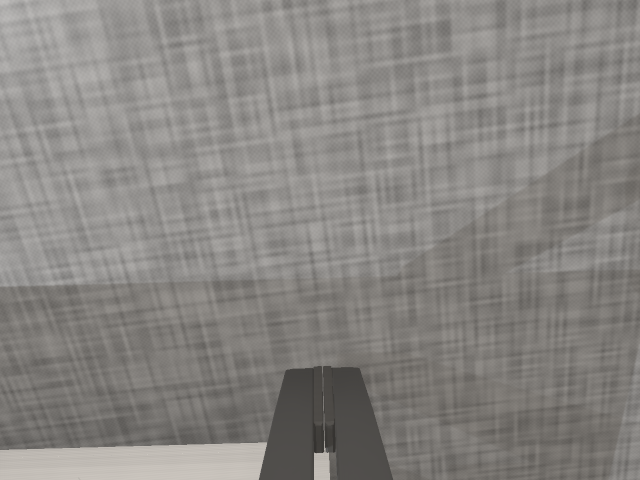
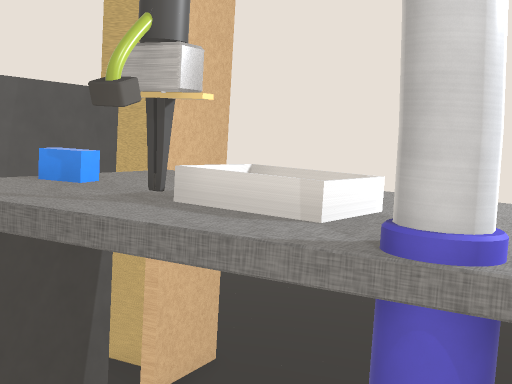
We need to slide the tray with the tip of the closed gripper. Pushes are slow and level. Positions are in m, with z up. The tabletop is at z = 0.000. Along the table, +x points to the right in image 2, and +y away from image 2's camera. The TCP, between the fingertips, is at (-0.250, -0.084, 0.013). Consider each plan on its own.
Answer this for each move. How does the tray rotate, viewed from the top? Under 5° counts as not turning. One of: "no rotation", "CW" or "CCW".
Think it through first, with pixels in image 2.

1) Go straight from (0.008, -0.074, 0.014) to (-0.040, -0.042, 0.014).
Center of mass: (280, 195)
Path: (403, 203) to (353, 197)
Looking along the push, its line passes 0.050 m right of the center of mass.
Pushing on the right turns it counterclockwise.
Answer: CCW

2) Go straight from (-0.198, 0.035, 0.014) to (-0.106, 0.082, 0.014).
Center of mass: (280, 195)
Path: (214, 183) to (287, 184)
Looking along the push, its line passes 0.110 m left of the center of mass.
Pushing on the left turns it clockwise.
Answer: CW

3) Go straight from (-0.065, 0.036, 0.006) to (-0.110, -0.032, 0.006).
Center of mass: (280, 195)
Path: (322, 196) to (288, 200)
Looking along the push, its line passes 0.001 m right of the center of mass.
That leaves almost no lever to turn it.
Answer: no rotation

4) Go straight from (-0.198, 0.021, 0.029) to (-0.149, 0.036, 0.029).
Center of mass: (280, 195)
Path: (214, 171) to (255, 173)
Looking along the push, its line passes 0.089 m left of the center of mass.
Pushing on the left turns it clockwise.
Answer: CW

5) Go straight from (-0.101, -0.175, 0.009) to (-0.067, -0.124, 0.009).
Center of mass: (280, 195)
Path: (306, 214) to (337, 210)
Looking along the push, its line passes 0.086 m right of the center of mass.
Pushing on the right turns it counterclockwise.
Answer: CCW

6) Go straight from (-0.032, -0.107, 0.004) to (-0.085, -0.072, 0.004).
Center of mass: (280, 195)
Path: (369, 214) to (314, 207)
The line of the push goes through the center of mass.
That leaves almost no lever to turn it.
Answer: no rotation
